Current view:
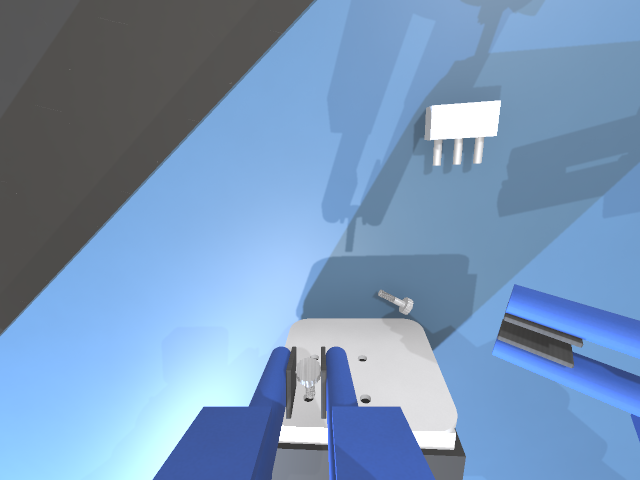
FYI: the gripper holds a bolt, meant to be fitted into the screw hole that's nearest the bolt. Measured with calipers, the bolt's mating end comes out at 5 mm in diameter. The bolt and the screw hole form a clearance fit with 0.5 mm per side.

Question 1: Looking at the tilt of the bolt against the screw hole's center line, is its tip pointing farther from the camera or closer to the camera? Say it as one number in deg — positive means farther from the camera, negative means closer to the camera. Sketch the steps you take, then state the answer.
If it were straight, the bolt would be seen about 44° from end-on
It's seen about 25° from end-on
Its back end leans 44 - 25 = 19° closer to the camera, so its tip points farther from the camera
So: +19
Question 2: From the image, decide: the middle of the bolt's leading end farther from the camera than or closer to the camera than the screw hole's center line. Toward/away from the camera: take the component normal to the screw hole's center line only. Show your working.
Tip at (310, 394), screw hole at (308, 397)
Gap along the axis ≈ 9.3 mm
Pushed straight in, it lands at (311, 407)
Its miss has a component of 10.9 px closer to the camera
Scale that way ≈ 1.56 px/mm
Offset = 10.9 / 1.56 = 7.0 mm
So: Closer
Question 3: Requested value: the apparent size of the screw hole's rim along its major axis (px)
11 px
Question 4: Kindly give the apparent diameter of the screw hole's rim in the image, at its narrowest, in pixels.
9 px
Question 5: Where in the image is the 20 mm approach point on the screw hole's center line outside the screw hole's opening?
(306, 367)
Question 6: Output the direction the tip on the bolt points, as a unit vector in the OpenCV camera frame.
[0.02, 0.79, 0.61]
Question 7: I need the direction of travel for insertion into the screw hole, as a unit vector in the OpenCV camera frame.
[0.06, 0.95, 0.32]
